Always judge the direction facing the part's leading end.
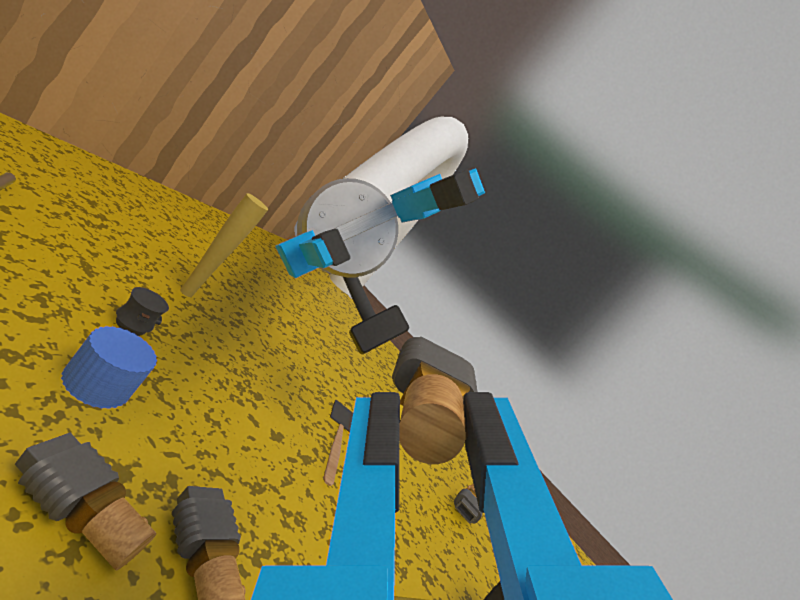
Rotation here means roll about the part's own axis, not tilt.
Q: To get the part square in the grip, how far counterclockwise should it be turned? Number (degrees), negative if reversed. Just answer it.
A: -27

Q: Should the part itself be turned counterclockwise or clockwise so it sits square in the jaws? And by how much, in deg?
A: Clockwise, 27°
